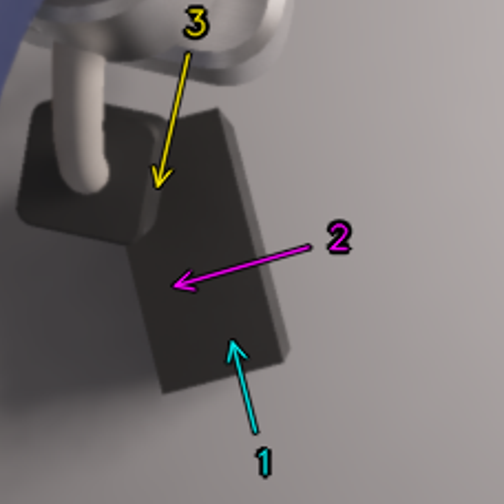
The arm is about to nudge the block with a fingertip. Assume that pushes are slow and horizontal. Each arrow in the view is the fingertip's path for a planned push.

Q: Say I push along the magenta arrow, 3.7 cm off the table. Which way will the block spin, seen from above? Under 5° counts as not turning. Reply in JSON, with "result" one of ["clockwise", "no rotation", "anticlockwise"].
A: {"result": "clockwise"}
